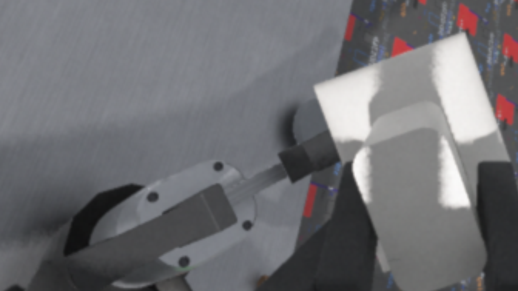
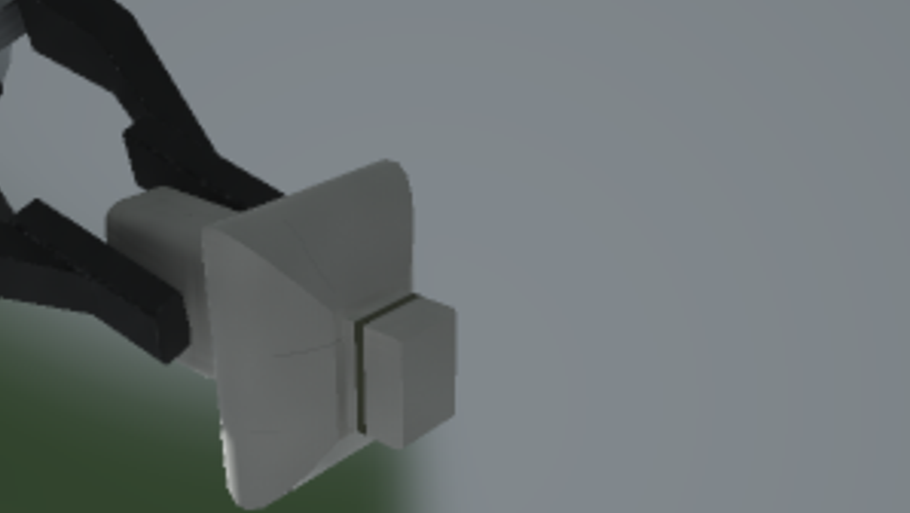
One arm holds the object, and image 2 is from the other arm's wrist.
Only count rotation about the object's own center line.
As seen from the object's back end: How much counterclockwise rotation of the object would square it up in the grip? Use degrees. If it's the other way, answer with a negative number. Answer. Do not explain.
-20

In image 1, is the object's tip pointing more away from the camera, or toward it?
Away

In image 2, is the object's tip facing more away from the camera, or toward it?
Toward
